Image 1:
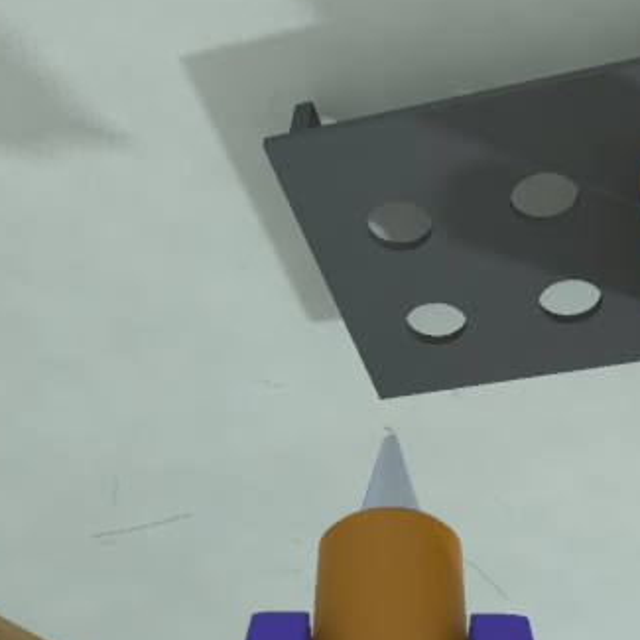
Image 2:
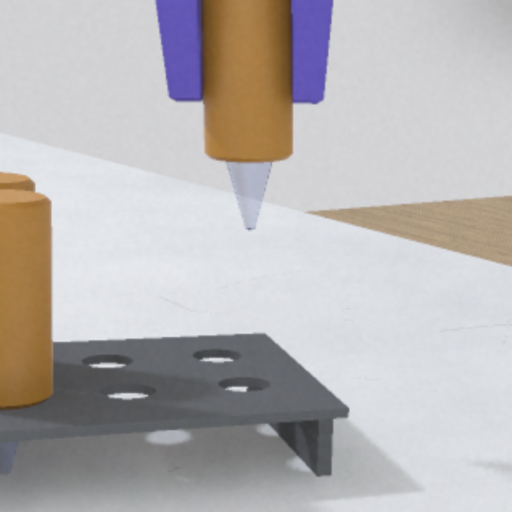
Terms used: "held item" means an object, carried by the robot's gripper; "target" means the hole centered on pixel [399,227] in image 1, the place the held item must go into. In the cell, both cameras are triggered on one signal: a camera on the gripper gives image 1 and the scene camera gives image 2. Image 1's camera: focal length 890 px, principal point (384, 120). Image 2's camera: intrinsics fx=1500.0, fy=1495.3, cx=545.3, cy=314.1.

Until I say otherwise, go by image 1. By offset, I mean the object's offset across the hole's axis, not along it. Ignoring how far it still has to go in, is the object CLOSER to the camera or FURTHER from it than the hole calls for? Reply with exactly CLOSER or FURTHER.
FURTHER
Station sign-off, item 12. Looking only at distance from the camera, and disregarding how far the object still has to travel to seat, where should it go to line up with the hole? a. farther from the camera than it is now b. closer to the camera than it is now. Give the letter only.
b
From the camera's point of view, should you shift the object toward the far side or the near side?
The near side
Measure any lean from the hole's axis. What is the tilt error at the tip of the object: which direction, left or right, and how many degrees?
Left, 2°
